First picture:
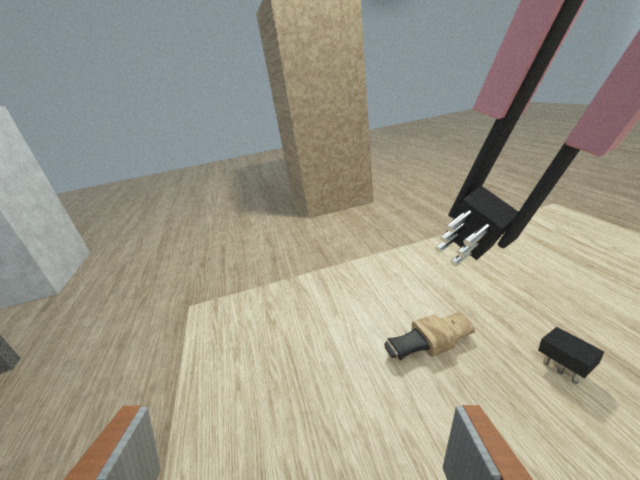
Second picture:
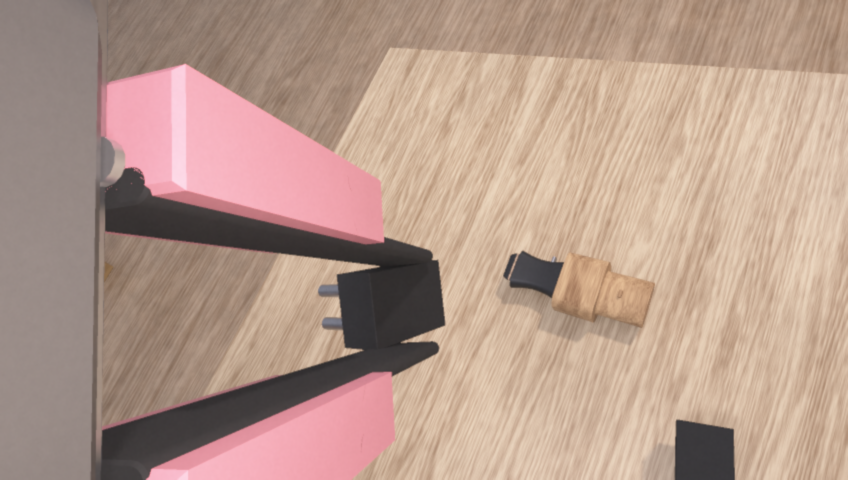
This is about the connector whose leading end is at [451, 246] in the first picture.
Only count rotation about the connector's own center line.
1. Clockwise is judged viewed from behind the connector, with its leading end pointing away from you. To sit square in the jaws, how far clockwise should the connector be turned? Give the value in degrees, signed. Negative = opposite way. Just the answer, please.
8
